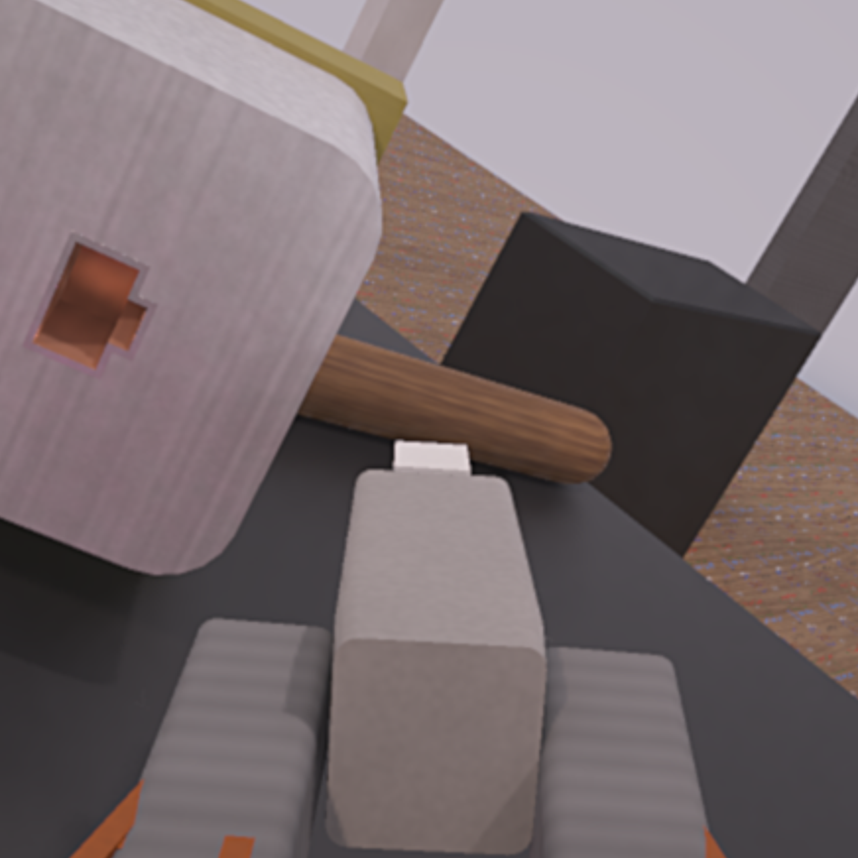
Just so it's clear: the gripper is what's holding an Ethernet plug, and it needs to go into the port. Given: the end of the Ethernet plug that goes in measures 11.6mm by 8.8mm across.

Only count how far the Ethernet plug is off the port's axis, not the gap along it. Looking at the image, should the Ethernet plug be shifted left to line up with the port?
Yes

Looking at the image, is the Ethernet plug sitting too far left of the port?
No

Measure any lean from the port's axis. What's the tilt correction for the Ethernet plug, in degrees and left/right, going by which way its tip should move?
5° left

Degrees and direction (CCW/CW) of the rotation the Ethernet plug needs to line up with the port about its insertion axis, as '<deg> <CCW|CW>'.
23 CW

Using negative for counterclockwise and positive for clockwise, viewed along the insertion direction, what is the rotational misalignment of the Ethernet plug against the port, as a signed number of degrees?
-23°

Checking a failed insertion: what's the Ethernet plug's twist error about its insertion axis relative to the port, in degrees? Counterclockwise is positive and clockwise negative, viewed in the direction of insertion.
23°

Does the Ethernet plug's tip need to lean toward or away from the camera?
It needs to lean toward the camera.

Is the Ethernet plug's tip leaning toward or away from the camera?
It's leaning away from the camera.

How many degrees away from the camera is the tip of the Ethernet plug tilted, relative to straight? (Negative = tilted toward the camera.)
9°

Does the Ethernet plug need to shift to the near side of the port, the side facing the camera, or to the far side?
near

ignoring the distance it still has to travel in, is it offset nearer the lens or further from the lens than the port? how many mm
further from the lens, 8.3 mm

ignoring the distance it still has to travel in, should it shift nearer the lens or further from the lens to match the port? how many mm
nearer the lens, 8.3 mm
